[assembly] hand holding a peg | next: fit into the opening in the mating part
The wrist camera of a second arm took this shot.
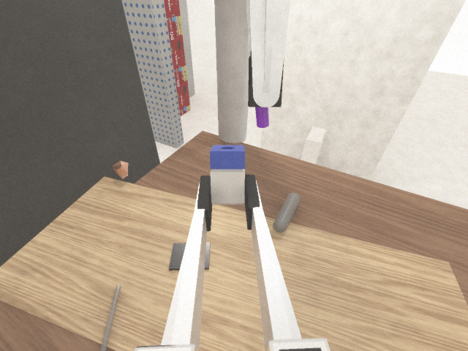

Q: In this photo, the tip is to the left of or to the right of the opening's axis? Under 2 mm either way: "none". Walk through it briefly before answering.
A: Tip at x=263, y=125, opening at x=228, y=147
Gap along the axis ≈ 12.0 mm
Pushed straight in, it lands at x=262, y=143
Its miss has a component of 34.3 px right
Scale that way ≈ 1.57 px/mm
Offset = 34.3 / 1.57 = 21.8 mm
Answer: Right

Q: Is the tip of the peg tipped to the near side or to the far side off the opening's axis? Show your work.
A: If it were straight, the peg would be seen about 85° from end-on
It's seen about 65° from end-on
Its tail end leans 85 - 65 = 20° to the near side, so its tip points to the far side
Answer: Far side

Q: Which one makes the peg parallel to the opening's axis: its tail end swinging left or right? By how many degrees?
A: 7° right

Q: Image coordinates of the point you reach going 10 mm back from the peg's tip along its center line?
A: x=262, y=110

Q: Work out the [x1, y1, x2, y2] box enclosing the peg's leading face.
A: [257, 122, 269, 128]

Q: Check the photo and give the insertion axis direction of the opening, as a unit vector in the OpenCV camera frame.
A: [0.00, 0.96, 0.30]

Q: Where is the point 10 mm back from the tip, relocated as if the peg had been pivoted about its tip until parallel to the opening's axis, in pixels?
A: x=263, y=109

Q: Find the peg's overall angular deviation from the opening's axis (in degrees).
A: 21
